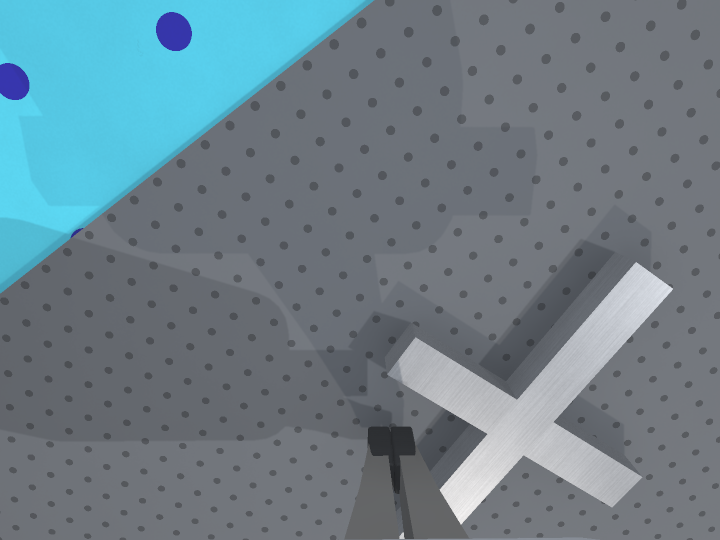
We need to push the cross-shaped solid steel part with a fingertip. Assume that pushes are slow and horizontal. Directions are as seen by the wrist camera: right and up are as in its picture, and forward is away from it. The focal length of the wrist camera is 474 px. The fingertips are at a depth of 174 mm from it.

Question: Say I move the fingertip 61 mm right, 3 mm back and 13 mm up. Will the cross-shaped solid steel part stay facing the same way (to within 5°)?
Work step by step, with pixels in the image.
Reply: The push goes from (389, 440) to (560, 406).
In the image, it goes mostly right.
The center of mass is at (514, 417).
The push's line passes through the center of mass.
Pushing right, through the center of mass, slides it with almost no turn.
Answer: Yes.

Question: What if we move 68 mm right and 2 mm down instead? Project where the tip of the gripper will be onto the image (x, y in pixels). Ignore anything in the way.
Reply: (575, 444)
